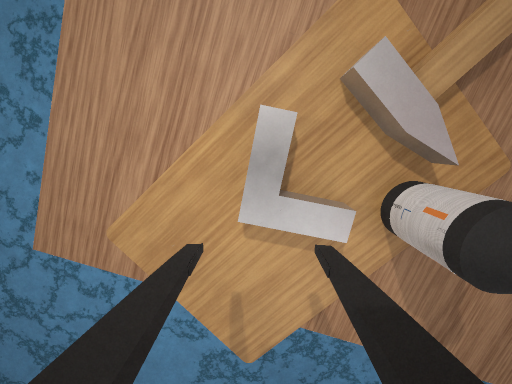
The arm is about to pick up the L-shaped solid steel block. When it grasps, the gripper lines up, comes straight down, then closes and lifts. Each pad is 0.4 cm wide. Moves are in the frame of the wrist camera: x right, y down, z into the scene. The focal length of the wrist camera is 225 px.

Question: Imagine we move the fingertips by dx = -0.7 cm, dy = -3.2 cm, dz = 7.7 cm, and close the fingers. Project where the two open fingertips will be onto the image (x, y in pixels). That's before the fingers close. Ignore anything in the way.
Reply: (216, 187) and (282, 187)

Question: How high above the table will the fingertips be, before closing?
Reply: 0.8 cm

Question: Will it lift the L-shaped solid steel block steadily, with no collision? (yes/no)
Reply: yes

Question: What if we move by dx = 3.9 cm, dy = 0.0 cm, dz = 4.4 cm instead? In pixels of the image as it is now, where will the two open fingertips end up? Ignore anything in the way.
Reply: (273, 231) and (353, 232)

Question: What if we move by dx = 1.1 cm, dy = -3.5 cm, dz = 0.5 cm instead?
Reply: (227, 178) and (334, 179)
